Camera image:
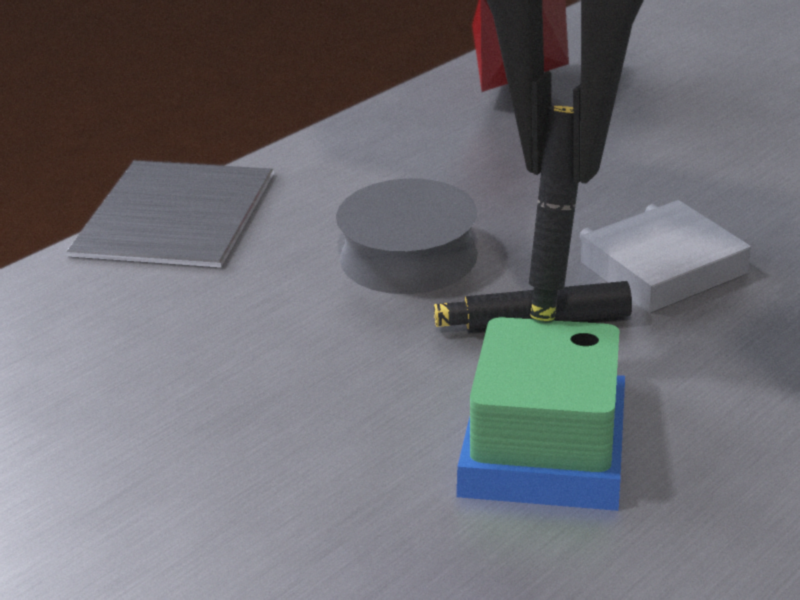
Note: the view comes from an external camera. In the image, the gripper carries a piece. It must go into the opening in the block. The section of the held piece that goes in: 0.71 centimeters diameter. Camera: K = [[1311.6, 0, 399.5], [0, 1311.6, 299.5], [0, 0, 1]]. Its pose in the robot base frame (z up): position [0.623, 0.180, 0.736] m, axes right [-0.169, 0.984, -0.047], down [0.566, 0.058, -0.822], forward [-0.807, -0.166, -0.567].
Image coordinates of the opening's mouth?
(584, 339)
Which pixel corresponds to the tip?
(542, 317)
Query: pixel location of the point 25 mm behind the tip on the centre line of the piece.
(552, 233)
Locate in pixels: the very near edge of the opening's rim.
(584, 346)
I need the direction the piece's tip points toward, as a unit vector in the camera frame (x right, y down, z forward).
[-0.09, 0.95, 0.29]
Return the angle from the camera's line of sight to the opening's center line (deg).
62
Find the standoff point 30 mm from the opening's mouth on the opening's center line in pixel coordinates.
(589, 241)
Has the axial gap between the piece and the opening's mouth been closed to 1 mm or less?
Yes
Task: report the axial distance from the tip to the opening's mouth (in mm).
0.8
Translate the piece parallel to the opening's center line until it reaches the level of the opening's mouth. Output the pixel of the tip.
(542, 319)
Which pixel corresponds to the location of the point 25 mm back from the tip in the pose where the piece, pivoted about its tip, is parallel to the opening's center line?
(544, 237)
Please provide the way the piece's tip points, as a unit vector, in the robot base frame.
[0.32, -0.08, -0.95]
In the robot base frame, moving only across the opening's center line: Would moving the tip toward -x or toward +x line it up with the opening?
+x
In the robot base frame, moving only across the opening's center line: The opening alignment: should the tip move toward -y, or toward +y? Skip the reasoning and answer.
+y
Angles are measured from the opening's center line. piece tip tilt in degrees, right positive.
-5
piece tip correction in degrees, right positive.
5
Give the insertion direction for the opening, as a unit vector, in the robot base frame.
[0.14, 0.00, -0.99]
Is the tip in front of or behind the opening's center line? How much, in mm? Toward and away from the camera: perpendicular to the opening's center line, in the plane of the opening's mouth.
11.2 mm behind
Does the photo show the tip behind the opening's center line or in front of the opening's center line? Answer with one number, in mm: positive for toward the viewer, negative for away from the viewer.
-11.2
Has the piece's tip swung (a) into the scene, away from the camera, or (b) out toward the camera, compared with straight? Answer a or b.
b
